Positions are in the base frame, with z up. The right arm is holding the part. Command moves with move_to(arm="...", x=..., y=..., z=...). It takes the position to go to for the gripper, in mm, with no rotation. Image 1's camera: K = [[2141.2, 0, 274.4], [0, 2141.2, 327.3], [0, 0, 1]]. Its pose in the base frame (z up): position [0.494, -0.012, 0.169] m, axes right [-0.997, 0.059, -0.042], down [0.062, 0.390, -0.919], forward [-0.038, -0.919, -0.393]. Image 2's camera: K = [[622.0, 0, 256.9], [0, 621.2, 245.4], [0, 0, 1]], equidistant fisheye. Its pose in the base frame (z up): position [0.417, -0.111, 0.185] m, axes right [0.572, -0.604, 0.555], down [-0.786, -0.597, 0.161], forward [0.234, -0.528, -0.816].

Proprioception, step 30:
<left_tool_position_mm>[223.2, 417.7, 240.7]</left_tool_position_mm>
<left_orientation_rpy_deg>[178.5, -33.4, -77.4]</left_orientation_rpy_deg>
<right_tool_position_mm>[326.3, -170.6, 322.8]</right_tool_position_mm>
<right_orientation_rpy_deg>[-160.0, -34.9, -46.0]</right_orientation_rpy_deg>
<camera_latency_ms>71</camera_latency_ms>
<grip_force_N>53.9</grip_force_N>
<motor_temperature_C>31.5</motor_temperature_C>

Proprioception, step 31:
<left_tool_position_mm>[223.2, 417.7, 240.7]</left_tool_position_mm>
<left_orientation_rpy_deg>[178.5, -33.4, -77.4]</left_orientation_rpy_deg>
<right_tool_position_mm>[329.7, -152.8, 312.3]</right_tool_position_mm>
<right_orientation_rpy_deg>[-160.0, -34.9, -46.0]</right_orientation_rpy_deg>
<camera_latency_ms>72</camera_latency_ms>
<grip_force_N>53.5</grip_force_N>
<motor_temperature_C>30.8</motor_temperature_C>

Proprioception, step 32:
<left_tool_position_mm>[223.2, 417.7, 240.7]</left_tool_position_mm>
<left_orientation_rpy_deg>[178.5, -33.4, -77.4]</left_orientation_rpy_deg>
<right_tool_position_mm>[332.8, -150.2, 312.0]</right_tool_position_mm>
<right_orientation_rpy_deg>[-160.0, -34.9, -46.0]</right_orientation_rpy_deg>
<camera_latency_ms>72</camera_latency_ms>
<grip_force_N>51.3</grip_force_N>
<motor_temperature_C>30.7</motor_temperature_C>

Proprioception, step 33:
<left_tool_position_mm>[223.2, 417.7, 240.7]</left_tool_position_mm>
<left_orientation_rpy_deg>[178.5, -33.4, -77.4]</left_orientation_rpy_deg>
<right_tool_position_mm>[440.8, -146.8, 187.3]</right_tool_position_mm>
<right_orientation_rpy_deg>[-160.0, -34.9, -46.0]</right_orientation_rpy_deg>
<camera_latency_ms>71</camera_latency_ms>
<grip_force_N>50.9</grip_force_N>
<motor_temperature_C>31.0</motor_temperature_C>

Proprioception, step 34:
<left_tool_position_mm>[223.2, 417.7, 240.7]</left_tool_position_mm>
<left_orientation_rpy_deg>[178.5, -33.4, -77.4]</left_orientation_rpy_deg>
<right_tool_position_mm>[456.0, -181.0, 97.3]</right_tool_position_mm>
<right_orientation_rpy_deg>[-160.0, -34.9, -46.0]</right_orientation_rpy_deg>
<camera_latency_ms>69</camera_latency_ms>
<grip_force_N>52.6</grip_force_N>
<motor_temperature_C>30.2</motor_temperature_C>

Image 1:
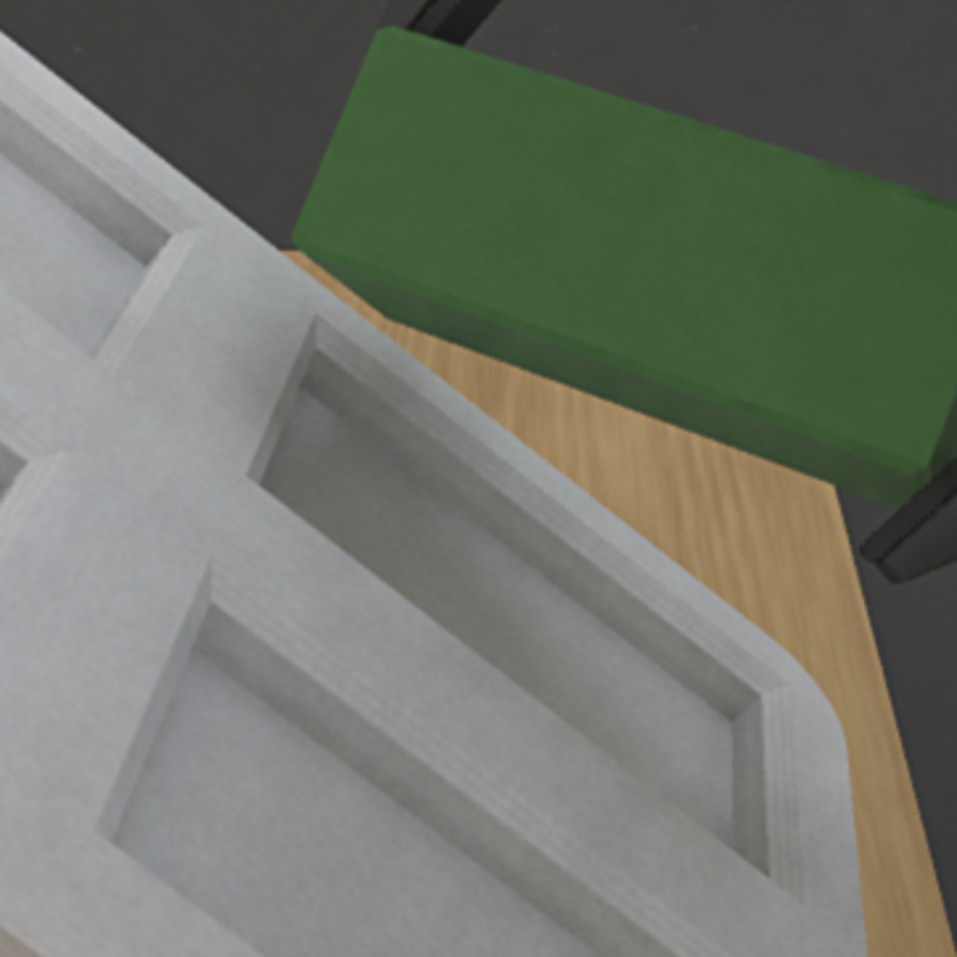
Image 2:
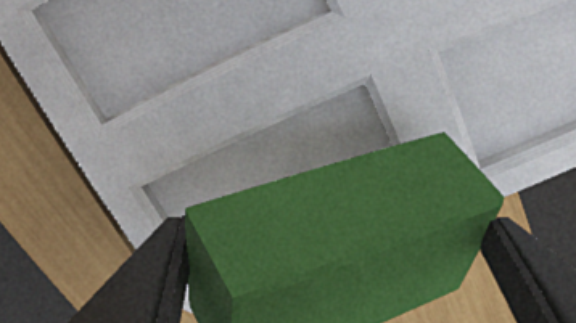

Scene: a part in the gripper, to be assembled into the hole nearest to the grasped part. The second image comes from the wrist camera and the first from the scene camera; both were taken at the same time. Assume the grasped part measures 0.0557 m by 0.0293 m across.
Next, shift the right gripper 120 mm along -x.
move_to(arm="right", x=336.0, y=-181.0, z=97.3)
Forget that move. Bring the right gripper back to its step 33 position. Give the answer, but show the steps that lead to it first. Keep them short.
Now at [456.0, -181.0, 97.3]
Move by [-15.2, 34.2, 90.0]
x: 456.0 - 15.2 = 440.8
y: -181.0 + 34.2 = -146.8
z: 97.3 + 90.0 = 187.3
Answer: move_to(arm="right", x=440.8, y=-146.8, z=187.3)
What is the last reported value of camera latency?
69 ms
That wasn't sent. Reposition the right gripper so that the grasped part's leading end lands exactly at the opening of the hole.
move_to(arm="right", x=461.6, y=-184.7, z=75.3)
